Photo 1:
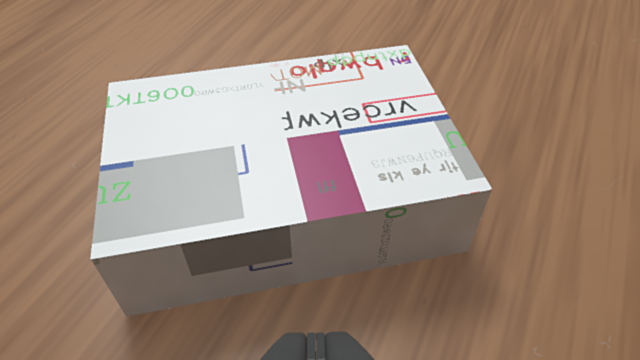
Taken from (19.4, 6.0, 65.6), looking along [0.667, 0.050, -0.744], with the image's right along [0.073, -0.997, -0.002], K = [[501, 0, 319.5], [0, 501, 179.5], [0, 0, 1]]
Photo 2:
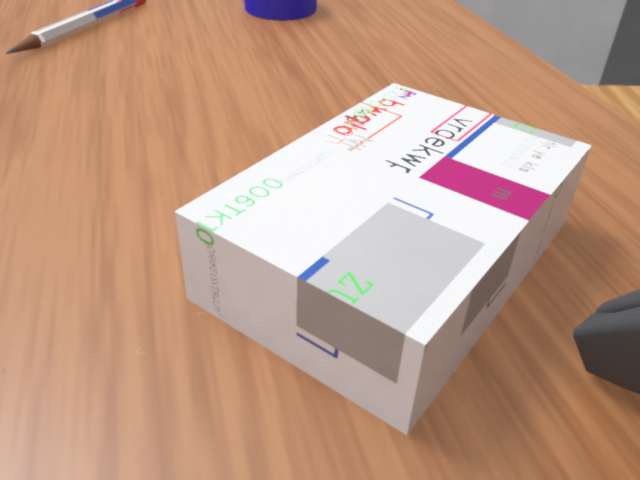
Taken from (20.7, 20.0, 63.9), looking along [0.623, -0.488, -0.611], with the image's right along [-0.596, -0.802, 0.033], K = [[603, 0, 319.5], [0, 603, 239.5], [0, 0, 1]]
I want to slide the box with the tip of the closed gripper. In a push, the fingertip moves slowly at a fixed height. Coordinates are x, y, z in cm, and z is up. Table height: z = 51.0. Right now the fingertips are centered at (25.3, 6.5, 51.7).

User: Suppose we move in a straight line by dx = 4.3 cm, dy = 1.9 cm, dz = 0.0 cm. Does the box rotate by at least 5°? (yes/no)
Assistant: yes

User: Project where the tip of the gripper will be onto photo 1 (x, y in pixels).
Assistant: (271, 227)

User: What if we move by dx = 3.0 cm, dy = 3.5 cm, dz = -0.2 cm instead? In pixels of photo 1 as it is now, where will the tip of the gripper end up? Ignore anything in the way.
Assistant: (218, 259)

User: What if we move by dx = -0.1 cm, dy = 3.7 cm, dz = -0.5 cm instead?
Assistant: (191, 353)
